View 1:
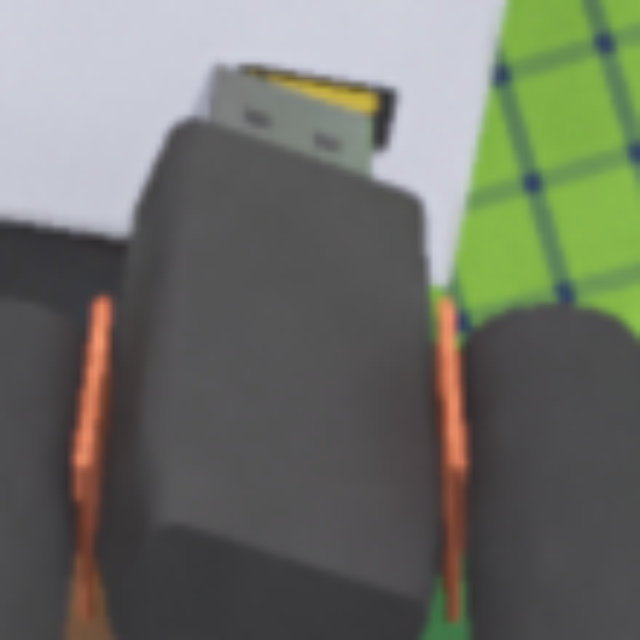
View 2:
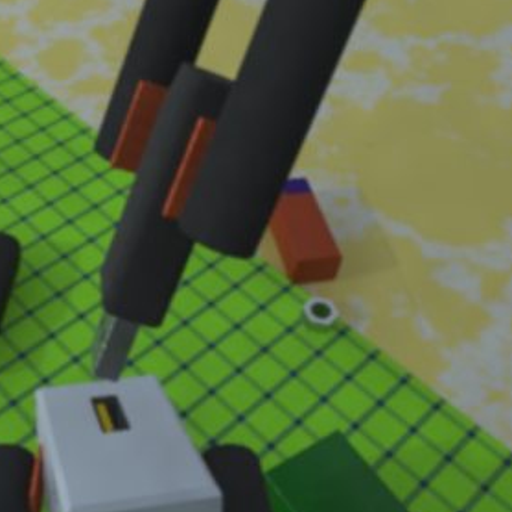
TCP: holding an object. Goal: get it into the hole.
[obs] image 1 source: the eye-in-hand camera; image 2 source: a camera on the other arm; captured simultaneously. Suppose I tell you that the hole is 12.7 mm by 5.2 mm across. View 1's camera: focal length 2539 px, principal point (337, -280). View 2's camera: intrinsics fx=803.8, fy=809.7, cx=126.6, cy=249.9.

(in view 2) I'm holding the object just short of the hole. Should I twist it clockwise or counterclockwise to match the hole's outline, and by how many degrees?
Counterclockwise, 9 degrees.
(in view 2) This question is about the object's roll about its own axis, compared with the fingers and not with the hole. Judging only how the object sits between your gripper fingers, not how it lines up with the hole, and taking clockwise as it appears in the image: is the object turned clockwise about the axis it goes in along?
Yes
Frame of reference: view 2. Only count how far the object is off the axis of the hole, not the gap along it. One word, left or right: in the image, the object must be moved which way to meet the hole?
right
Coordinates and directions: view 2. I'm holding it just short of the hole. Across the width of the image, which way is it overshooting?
To the left.
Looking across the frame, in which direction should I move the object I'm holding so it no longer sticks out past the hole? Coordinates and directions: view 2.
To the right.
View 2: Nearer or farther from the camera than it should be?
nearer
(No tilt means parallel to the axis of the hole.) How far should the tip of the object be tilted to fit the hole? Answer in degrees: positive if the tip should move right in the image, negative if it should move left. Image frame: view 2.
+21°
